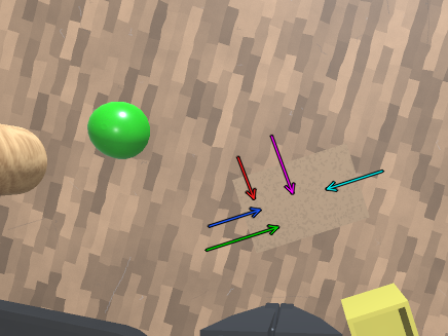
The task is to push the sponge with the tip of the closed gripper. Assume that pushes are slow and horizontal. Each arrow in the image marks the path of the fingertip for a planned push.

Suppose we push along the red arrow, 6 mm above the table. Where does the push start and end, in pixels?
From (238, 157) to (253, 198)

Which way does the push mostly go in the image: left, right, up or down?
down

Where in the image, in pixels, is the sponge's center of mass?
(301, 197)

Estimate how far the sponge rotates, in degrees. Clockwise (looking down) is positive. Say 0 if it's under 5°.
-25
